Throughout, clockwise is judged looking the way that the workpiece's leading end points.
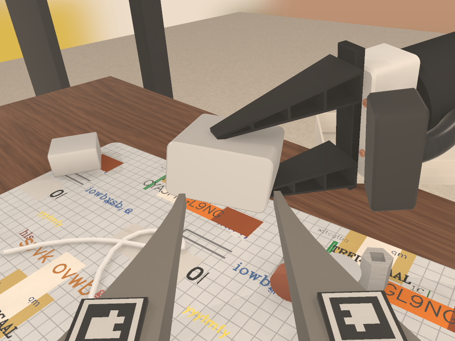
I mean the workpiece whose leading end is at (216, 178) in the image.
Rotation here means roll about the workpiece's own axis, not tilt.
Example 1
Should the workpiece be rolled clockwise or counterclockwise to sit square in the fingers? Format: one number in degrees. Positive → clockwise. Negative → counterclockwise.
11
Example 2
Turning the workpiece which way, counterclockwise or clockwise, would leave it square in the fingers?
Clockwise
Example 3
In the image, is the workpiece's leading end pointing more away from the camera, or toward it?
Toward
